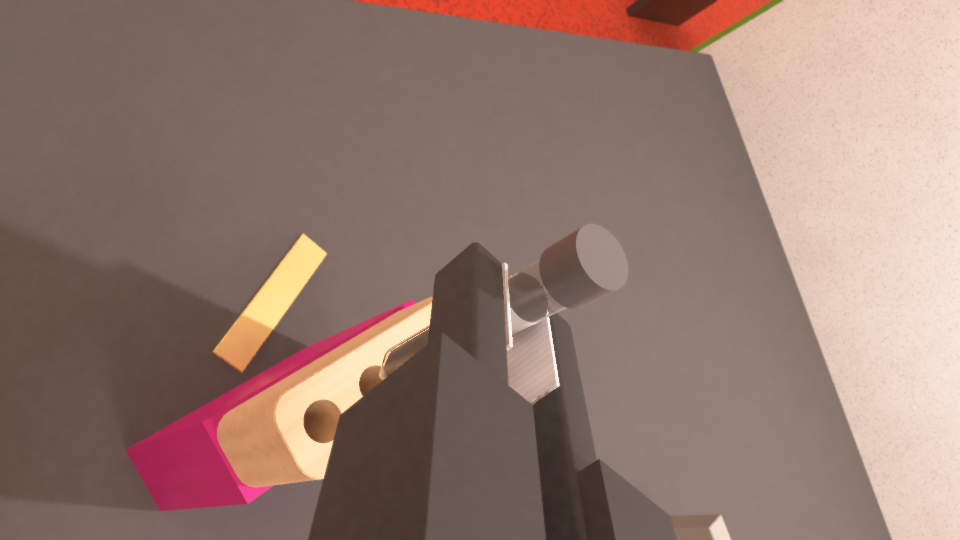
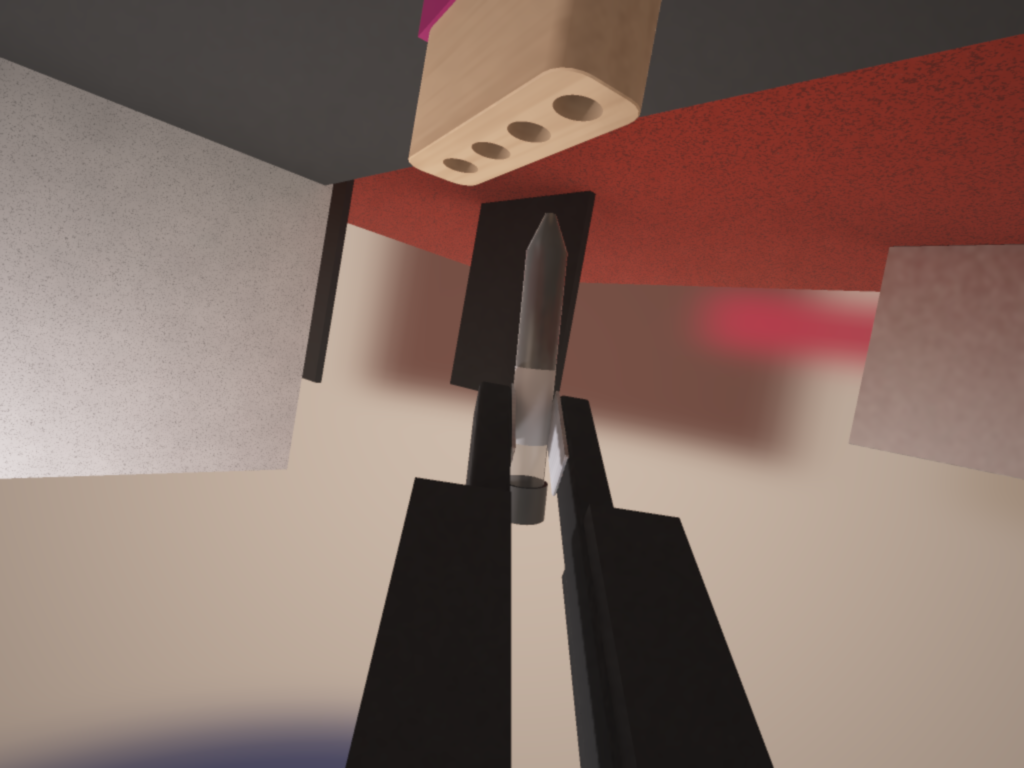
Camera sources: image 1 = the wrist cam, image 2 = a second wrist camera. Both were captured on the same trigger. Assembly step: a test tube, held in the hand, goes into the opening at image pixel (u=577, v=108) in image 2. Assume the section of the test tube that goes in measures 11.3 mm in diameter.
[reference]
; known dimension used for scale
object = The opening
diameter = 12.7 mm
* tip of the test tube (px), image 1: [383, 375]
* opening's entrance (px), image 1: [323, 421]
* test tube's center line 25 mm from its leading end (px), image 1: [431, 349]
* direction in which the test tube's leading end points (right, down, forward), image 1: [-0.58, 0.37, 0.72]
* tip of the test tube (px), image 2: [550, 214]
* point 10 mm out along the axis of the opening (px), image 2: [570, 149]
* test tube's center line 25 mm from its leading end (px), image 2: [541, 306]
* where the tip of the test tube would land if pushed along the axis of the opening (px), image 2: [566, 128]
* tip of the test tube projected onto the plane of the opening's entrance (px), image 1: [343, 388]

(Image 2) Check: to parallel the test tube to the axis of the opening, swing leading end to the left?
no

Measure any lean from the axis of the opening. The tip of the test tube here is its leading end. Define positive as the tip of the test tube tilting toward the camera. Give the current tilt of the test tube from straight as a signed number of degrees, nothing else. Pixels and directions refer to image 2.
3

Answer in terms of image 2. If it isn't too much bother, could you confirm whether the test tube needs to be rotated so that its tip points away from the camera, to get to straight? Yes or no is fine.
Yes

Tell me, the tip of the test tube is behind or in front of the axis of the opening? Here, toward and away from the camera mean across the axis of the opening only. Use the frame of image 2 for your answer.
behind

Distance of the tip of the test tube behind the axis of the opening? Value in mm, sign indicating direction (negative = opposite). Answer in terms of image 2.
12

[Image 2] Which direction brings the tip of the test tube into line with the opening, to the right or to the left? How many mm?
right, 2 mm

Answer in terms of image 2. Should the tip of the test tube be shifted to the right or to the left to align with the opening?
right
